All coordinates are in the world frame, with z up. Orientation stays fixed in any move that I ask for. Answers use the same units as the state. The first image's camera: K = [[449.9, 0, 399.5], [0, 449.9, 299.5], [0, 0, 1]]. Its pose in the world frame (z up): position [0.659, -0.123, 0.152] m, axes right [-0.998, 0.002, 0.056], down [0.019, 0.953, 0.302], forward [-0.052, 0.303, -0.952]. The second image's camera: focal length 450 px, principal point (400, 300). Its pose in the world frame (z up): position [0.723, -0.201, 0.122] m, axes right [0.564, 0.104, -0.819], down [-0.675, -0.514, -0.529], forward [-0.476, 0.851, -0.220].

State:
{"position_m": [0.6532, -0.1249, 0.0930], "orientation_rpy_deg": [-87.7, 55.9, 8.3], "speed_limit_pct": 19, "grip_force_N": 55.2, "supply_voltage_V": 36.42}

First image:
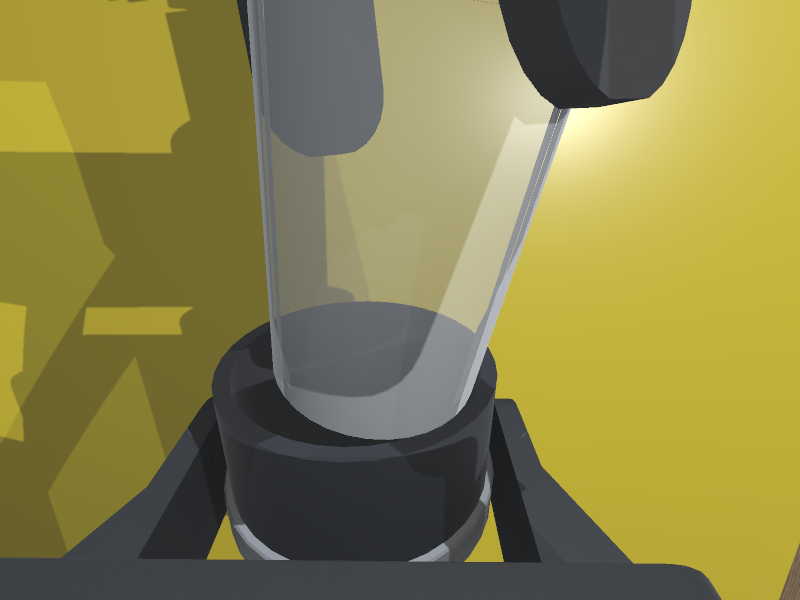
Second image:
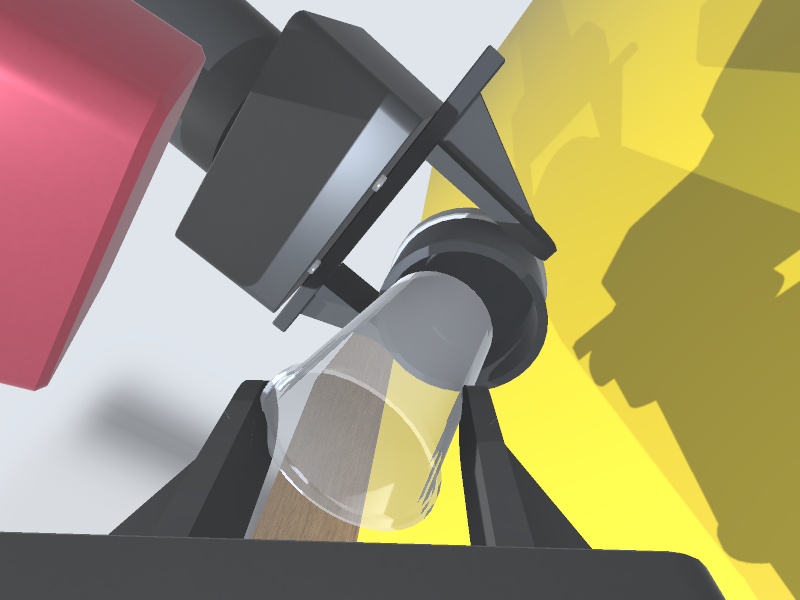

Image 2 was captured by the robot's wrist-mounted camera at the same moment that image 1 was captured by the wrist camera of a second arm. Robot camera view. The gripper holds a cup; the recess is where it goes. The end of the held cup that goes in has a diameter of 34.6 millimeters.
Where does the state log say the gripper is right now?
[0.6532, -0.1249, 0.0930]
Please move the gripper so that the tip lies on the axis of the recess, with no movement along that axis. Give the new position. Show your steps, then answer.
Now at [0.6532, -0.1249, 0.0930]
Move by [0.0034, -0.0008, -0.0057]
x: 0.6532 + 0.0034 = 0.6566
y: -0.1249 - 0.0008 = -0.1257
z: 0.0930 - 0.0057 = 0.0873
Answer: [0.6566, -0.1257, 0.0873]
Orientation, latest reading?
[-87.7, 55.9, 8.3]
